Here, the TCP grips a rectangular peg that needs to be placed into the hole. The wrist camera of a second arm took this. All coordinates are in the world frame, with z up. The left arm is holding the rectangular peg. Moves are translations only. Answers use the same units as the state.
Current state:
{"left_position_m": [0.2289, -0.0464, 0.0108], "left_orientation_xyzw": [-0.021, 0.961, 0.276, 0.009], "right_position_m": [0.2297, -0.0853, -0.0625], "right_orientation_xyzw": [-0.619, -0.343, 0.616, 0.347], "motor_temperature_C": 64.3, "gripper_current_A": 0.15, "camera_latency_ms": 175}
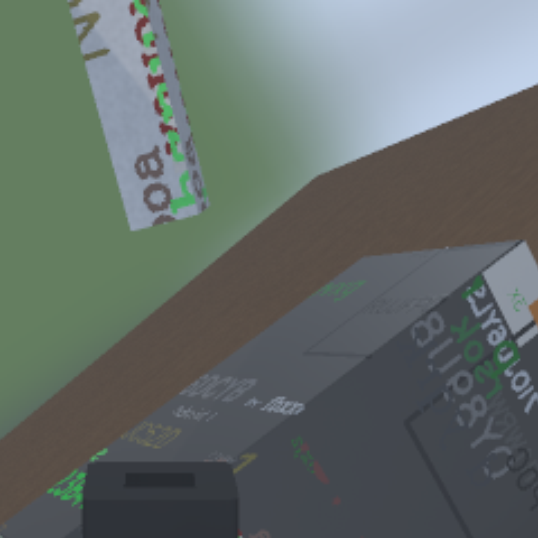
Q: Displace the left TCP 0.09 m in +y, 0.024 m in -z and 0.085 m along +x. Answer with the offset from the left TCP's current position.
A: [0.0850, 0.0900, -0.0240]
